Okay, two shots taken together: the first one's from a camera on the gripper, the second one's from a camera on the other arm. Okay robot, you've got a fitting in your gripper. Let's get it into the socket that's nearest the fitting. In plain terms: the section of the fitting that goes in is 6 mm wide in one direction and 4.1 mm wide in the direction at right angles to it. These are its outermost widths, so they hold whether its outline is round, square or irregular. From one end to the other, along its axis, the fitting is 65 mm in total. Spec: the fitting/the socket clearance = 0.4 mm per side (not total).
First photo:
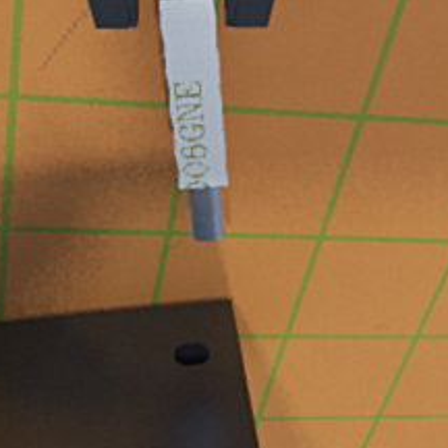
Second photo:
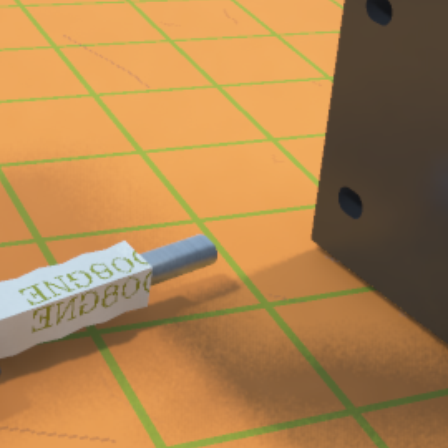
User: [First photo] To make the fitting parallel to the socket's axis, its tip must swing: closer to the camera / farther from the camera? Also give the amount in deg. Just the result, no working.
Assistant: Farther, 2°

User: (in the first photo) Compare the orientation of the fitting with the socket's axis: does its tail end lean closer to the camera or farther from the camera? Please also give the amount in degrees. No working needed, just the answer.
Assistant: Farther, 2°

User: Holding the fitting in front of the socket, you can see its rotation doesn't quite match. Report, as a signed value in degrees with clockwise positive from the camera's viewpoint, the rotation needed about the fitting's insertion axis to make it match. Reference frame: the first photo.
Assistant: -6 degrees

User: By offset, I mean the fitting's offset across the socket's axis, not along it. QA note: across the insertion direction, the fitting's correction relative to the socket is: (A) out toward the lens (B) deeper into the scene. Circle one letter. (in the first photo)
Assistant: A

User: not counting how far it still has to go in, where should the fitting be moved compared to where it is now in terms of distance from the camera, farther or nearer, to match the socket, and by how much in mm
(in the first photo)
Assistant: nearer, 5.3 mm

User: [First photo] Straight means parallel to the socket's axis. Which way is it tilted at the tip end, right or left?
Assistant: right

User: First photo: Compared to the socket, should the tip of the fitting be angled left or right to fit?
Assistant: Left.
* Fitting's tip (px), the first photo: (208, 233)
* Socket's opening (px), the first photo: (191, 354)
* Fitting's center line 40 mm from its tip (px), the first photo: (190, 41)
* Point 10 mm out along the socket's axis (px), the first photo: (191, 320)
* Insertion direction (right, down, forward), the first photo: [-0.01, 0.82, 0.57]
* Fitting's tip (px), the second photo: (207, 248)
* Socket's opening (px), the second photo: (350, 202)
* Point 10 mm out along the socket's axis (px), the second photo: (304, 213)
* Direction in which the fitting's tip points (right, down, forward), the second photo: [0.76, -0.15, 0.63]
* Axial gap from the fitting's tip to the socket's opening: 27.0 mm
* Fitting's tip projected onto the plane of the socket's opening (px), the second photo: (334, 218)
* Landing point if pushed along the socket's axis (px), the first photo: (207, 331)
